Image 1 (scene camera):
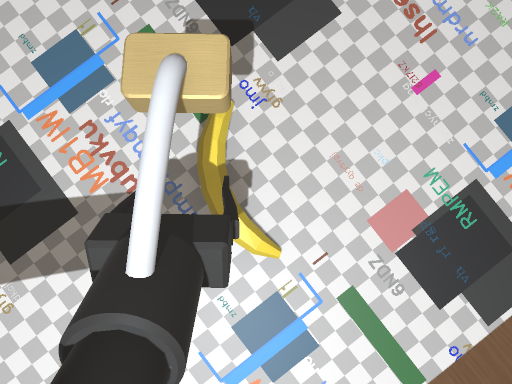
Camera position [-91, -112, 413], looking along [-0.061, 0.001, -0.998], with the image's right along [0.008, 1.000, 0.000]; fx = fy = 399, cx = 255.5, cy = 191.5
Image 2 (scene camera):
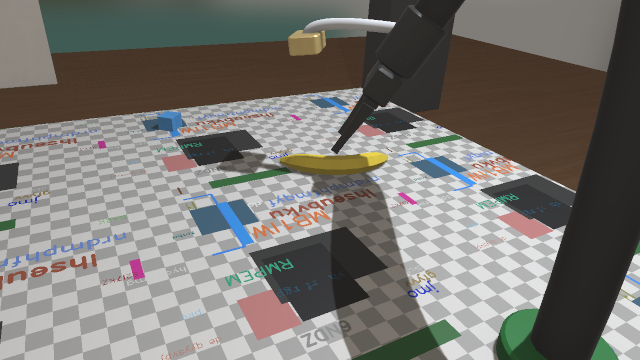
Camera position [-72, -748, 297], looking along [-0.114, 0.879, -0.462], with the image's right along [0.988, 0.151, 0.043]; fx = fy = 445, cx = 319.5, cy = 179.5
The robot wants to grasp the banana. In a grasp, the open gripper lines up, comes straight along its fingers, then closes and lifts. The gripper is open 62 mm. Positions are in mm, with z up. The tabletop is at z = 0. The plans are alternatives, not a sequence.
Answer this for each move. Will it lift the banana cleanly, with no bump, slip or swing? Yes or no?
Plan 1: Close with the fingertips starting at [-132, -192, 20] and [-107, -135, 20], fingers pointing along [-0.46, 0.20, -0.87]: No
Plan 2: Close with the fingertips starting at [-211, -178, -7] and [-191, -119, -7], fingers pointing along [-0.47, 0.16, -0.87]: No
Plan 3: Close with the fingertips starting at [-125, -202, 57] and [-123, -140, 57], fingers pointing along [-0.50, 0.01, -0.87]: No
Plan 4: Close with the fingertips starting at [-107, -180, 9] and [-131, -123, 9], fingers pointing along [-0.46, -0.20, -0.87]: Yes
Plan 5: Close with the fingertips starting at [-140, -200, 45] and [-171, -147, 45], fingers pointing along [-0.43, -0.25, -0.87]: No
